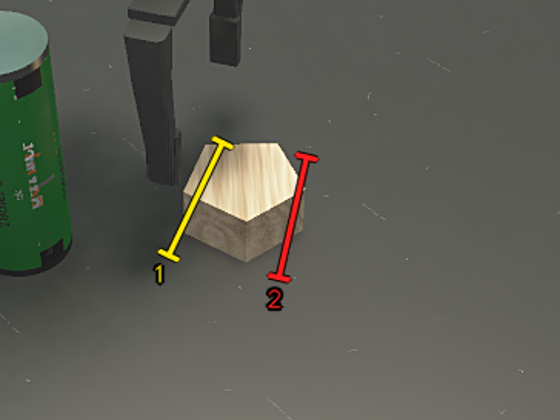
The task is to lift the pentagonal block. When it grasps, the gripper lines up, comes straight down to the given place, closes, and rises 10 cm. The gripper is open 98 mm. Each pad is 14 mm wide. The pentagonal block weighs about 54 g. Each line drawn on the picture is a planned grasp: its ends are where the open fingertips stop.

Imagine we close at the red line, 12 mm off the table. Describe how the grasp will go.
It slips out as the fingers close.
